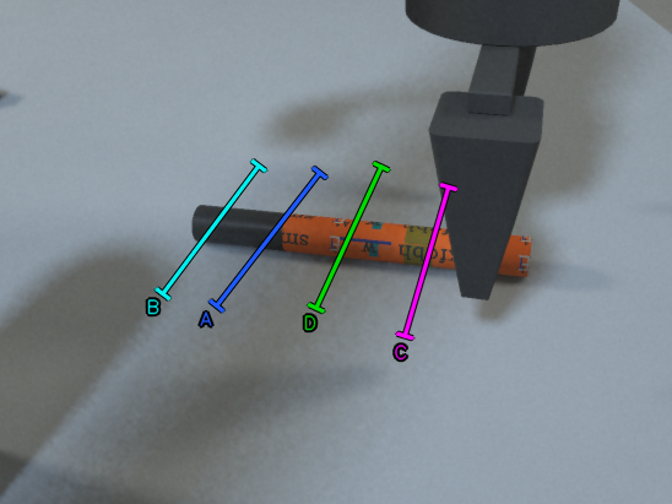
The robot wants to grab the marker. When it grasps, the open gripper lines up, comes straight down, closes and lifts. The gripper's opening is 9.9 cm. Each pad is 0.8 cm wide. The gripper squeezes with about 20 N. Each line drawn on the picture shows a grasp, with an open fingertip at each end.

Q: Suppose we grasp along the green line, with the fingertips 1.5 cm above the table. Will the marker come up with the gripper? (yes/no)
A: no
